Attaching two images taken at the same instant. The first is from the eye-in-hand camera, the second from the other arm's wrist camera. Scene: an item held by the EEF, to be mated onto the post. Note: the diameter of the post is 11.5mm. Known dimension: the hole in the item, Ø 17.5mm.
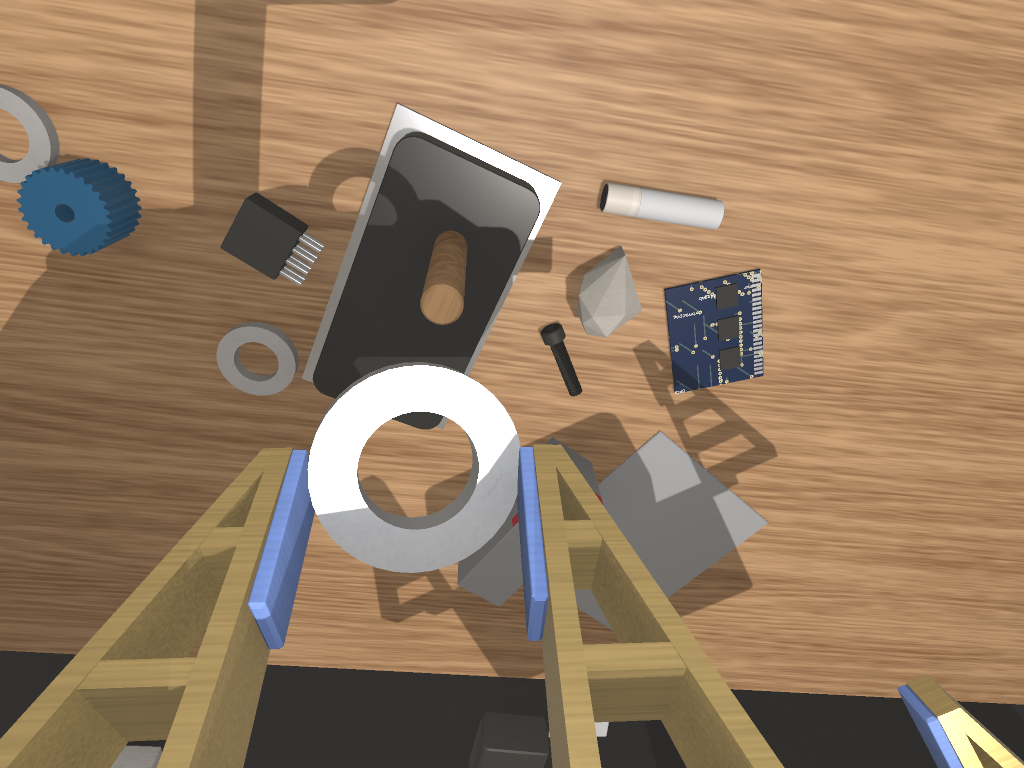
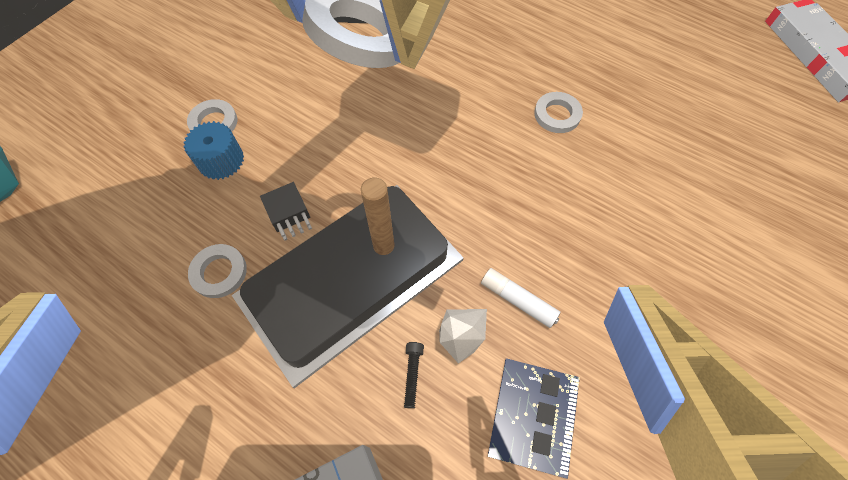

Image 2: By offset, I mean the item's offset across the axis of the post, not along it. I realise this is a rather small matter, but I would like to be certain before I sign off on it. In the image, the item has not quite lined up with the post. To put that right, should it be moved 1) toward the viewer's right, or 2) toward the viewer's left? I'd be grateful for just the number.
2
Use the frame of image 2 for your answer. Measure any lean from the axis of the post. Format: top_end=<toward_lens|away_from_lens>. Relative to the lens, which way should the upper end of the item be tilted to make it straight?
top_end=toward_lens
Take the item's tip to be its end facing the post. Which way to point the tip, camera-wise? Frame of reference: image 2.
Away from the camera.
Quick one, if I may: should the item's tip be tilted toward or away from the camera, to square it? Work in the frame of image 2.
Away
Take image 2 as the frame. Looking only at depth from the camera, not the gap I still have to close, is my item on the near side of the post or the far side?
It's on the far side.
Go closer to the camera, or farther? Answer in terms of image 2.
Closer.
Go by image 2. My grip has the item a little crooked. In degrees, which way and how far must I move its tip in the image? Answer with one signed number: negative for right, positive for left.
-21°
